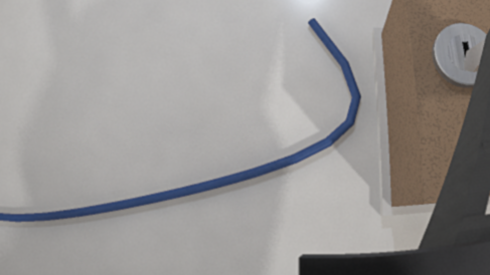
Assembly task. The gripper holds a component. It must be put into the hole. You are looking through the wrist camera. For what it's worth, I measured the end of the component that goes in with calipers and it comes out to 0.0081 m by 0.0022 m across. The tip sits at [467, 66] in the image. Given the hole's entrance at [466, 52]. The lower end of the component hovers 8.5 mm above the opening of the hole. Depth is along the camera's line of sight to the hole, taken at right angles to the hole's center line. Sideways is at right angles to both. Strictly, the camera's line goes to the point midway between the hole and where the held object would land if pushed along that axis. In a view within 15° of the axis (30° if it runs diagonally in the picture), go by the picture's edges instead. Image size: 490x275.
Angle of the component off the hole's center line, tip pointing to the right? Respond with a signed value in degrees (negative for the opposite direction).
-8
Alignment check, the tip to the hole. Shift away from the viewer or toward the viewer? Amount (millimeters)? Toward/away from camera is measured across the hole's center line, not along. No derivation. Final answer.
away, 9.2 mm
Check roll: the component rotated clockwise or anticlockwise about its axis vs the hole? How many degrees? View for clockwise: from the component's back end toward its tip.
0°
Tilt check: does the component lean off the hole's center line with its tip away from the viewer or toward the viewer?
away
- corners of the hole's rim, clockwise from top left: [461, 41], [467, 41], [472, 63], [465, 63]
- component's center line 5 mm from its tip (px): [473, 62]
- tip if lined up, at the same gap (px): [475, 41]
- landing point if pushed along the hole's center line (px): [458, 76]
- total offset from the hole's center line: 9.7 mm
